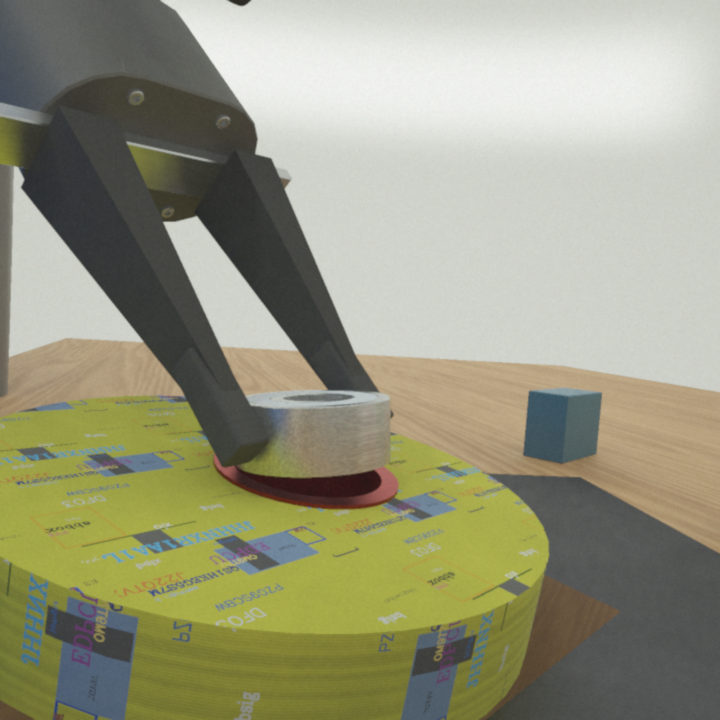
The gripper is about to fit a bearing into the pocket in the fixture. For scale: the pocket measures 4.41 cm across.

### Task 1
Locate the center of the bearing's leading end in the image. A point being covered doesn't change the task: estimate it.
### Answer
(313, 459)
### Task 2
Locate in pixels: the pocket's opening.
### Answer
(307, 467)
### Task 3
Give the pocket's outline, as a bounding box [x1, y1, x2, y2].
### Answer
[231, 443, 381, 497]
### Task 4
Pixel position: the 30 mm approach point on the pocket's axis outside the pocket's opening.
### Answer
(325, 368)
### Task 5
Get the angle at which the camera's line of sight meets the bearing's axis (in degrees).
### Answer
78
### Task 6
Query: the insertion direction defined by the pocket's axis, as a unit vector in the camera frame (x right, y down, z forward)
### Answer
[-0.18, 0.97, 0.16]
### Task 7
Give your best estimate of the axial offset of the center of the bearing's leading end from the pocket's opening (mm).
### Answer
4.9
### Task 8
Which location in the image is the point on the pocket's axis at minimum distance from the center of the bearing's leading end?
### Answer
(310, 451)
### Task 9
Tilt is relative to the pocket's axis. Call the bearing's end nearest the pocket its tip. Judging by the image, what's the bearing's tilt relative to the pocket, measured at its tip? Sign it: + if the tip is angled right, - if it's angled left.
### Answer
11°
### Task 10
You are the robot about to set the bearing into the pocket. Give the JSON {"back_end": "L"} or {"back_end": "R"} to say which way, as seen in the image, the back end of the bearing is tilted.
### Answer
{"back_end": "L"}
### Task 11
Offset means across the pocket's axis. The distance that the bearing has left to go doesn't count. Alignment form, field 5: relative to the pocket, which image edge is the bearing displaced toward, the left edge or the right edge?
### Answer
Right edge
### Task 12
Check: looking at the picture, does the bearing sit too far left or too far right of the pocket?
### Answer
Too far right
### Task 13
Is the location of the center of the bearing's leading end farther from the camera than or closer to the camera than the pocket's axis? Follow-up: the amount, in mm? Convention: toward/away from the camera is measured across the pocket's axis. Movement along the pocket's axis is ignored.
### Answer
6.6 mm closer
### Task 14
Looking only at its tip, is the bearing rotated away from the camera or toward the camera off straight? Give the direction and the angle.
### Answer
Toward the camera, 6°
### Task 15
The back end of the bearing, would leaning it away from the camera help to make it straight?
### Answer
No
